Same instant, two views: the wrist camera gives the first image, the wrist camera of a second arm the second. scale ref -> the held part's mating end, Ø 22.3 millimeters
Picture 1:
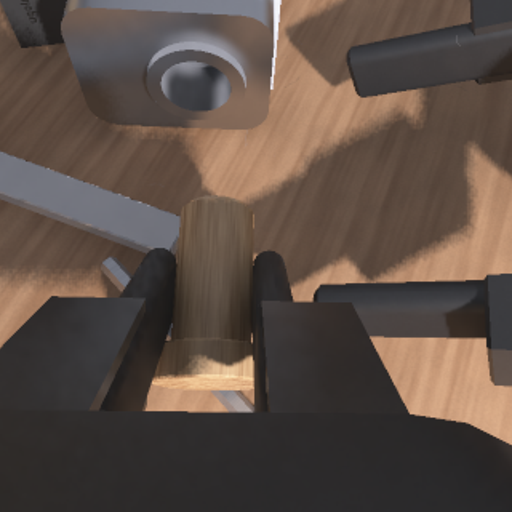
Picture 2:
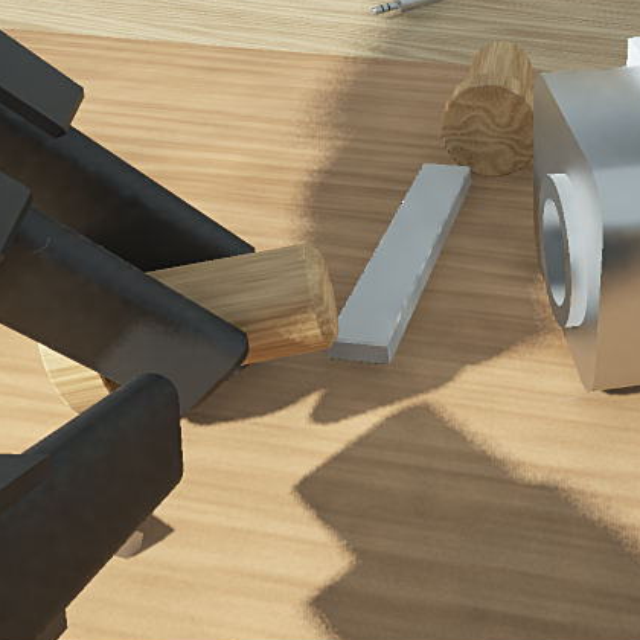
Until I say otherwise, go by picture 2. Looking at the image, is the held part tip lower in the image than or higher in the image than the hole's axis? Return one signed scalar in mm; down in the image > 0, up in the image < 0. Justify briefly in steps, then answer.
Leading end at x=328, y=294, hole at x=553, y=252
Gap along the axis ≈ 50.6 mm
Pushed straight in, it lands at x=563, y=267
Its miss has a component of 16.6 px down in the image
Scale that way ≈ 4.5 px/mm
Offset = 16.6 / 4.5 = 3.7 mm
Answer: +3.7
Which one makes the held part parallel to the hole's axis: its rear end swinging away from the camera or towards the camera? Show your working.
If it were straight, the held part would be seen about 94° from end-on
It's seen about 97° from end-on
Its rear end leans 97 - 94 = 3° away from the camera, so its leading end points towards the camera
Answer: Towards
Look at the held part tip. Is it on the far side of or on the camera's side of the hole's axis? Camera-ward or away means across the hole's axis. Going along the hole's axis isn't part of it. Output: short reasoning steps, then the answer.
Picture 2: leading end at x=328, y=294, hole at x=553, y=252
Picture 1: leading end at x=218, y=208, hole at x=196, y=88
Let g be the gap along the axis, d the offset away from picture 2's camera, and s the offset downward in picture 2
s ≈ 3.7 mm
In picture 2 it looks 48.0 mm out along the axis: 0.98 g + 0.19 d = 48.0
In picture 1 it looks 9.6 mm across the axis (right is positive): -0.76 d + 0.65 s = 9.6
Solving: g = 50.8 mm, d = -9.5 mm
Answer: Camera's side
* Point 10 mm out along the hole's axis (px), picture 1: x=194, y=109
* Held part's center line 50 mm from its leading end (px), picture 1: x=209, y=375
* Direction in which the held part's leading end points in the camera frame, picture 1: [0.01, -0.93, 0.37]
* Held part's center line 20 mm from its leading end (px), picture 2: x=232, y=312
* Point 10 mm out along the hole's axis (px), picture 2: x=510, y=256
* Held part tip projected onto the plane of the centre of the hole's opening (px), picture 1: x=224, y=84
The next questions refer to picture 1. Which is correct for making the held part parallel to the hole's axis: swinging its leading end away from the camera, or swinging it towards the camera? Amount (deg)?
Away, 5°
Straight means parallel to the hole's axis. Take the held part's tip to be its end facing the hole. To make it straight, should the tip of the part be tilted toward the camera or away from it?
The tip should be tilted 5° away from the camera.
